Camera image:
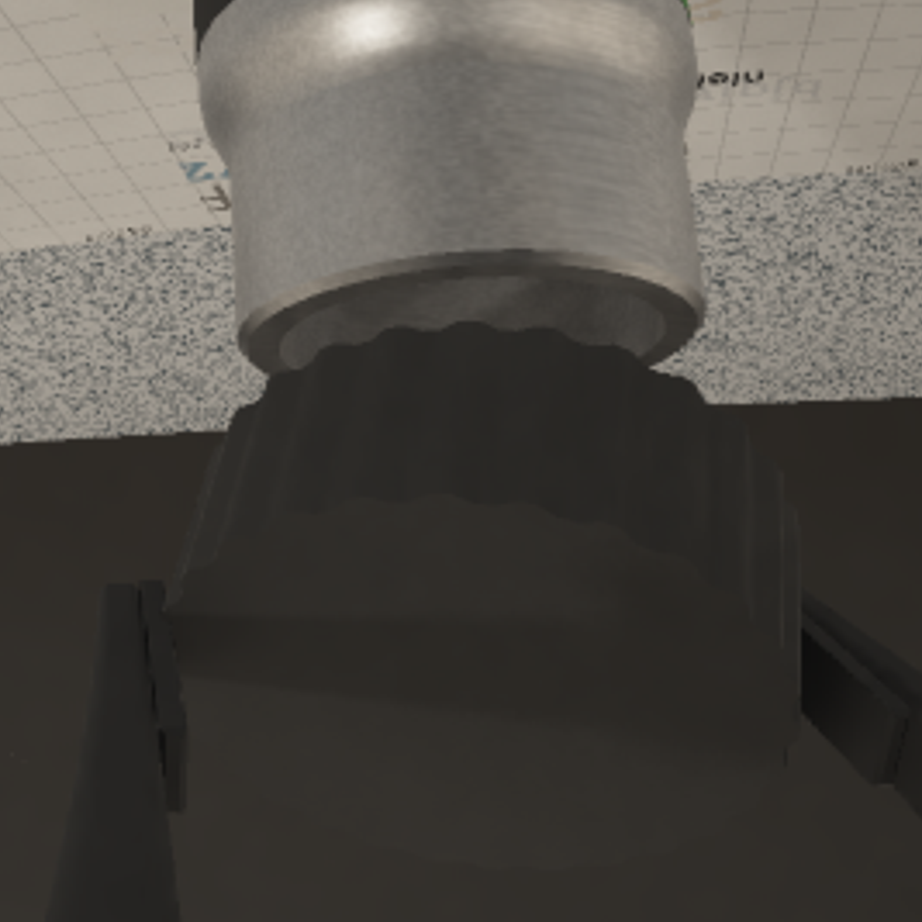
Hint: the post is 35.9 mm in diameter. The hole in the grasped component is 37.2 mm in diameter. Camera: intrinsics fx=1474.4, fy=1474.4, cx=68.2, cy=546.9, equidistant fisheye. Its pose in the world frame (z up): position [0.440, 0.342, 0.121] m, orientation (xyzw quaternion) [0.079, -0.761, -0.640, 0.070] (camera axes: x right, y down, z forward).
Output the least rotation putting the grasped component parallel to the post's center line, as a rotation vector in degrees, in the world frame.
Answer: [-22, -23, 0]

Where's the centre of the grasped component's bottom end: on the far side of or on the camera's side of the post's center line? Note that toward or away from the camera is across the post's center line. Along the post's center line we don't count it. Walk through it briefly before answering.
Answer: Leading end at (498, 548), post at (473, 343)
Gap along the axis ≈ 16.1 mm
Pushed straight on, it lands at (484, 332)
Its miss has a component of 11.0 px towards the camera
Scale that way ≈ 4.01 px/mm
Offset = 11.0 / 4.01 = 2.7 mm
Answer: Camera's side

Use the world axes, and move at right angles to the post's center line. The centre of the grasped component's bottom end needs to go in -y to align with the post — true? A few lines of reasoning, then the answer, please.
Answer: Move right ≈ -0.9 mm, along [-0.88, -0.48, 0.00]
Move away from the camera ≈ 2.8 mm, along [-0.48, 0.88, 0.00]
y: -0.9 × -0.48 + 2.8 × 0.88 = 2.9 mm
Answer: No

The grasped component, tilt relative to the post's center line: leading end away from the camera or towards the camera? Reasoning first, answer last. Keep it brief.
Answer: If it were straight, the grasped component would be seen about 81° from end-on
It's seen about 51° from end-on
Its tail end leans 81 - 51 = 30° towards the camera, so its leading end points away from the camera
Answer: Away

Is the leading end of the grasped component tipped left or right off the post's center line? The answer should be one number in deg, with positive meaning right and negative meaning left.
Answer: 9

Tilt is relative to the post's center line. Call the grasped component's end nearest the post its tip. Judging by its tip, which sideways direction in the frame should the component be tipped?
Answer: Left

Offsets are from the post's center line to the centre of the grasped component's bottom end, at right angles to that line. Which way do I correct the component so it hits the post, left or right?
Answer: left

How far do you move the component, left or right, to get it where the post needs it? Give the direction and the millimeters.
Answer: 0.9 mm left

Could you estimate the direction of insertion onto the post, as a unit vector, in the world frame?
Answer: [0.00, 0.00, -1.00]

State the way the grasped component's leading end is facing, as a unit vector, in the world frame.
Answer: [-0.38, 0.37, -0.85]
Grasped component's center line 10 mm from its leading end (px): (481, 663)
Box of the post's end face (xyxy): [246, 263, 698, 403]
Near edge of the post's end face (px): (465, 265)
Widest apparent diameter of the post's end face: 452 px
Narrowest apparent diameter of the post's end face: 136 px
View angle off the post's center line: 73°
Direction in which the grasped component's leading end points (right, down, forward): [0.29, -0.77, 0.58]
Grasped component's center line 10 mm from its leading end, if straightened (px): (505, 689)
